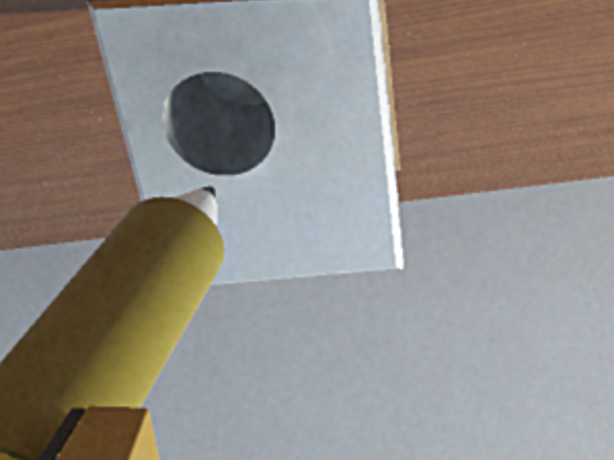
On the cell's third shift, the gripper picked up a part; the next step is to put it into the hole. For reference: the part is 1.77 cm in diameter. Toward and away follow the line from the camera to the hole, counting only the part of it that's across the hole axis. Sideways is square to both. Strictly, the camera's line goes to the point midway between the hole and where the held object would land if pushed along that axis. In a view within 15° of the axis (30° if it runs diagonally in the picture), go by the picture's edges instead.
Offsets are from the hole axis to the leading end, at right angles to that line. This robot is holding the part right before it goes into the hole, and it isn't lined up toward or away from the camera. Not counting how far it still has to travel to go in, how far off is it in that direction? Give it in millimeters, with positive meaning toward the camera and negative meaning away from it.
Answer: -10 mm
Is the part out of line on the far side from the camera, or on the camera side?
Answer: On the far side from the camera, 10 mm.
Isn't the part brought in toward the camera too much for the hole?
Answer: No
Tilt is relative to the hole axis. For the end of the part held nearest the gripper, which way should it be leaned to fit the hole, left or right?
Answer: right
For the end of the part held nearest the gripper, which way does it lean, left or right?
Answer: left
